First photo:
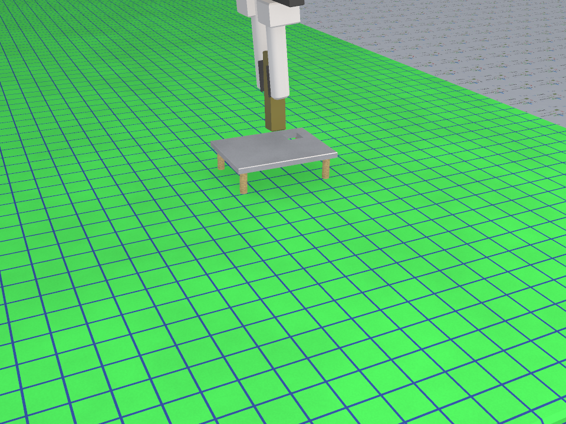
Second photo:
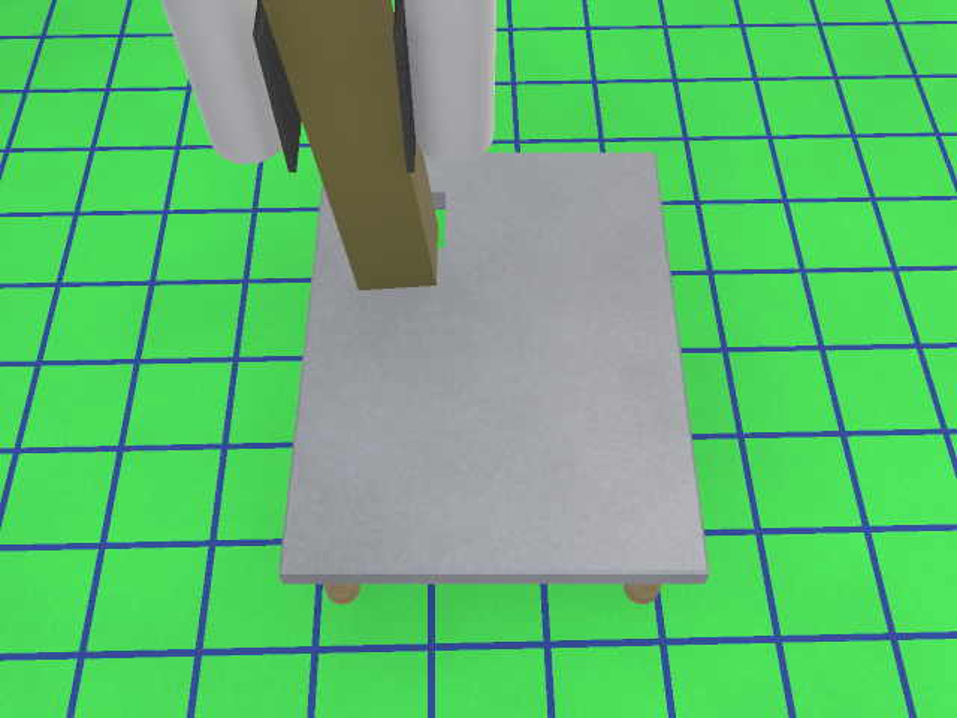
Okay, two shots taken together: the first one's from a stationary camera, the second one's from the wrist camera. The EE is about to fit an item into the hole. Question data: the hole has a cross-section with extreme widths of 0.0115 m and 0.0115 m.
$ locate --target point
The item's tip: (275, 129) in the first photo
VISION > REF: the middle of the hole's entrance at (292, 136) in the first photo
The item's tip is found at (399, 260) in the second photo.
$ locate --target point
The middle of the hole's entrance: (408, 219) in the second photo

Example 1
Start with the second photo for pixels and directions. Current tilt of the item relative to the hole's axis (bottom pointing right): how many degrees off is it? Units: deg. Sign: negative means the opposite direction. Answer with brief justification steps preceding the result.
Bottom at (399, 260)
30 mm back along its center line: (357, 100)
If it were straight, that would be at (383, 100)
The difference has a component of 25.9 px left
At about 8.53 px/mm, that's 25.9 / 8.53 = 3.0 mm
Its back end leans asin(3.0 / 30) = 6° that way, so its bottom points right
So: 6
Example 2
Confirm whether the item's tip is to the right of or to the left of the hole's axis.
left
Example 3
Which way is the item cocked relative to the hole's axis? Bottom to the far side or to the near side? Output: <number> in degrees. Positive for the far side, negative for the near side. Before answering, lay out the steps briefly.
If it were straight, the item would be seen about 39° from end-on
It's seen about 40° from end-on
Its back end leans 40 - 39 = 1° to the far side, so its bottom points to the near side
So: -1
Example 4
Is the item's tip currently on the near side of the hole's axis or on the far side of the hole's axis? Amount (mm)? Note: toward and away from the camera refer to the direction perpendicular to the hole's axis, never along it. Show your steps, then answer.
The second photo: bottom at (399, 260), hole at (408, 219)
The first photo: bottom at (275, 129), hole at (292, 136)
Let g be the gap along the axis, d the offset away from the second photo's camera, and s the offset to the right in the second photo
s ≈ -1.8 mm
In the second photo it looks -5.6 mm out along the axis: 0.65 g + 0.76 d + 0.01 s = -5.6
In the first photo it looks 4.5 mm out along the axis: 0.94 g + 0.19 d - 0.3 s = 4.5
Solving: g = 6.9 mm, d = -13.2 mm
So: 13.2 mm to the near side
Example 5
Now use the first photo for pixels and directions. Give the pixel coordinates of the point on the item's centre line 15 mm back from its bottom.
(274, 108)
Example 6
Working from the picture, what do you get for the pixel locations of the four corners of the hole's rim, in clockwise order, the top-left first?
(282, 134), (296, 132), (303, 137), (289, 139)
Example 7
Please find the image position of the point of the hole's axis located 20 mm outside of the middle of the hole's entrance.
(293, 109)
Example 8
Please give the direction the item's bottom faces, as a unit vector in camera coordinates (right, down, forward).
[0.03, 0.93, 0.37]
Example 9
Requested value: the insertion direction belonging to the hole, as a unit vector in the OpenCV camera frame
[-0.01, 0.89, 0.46]
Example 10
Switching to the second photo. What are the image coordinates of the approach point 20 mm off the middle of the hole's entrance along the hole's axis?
(399, 124)
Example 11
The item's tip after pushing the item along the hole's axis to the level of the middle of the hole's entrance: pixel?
(403, 289)
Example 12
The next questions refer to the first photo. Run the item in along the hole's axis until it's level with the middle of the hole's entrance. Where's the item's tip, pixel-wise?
(275, 138)
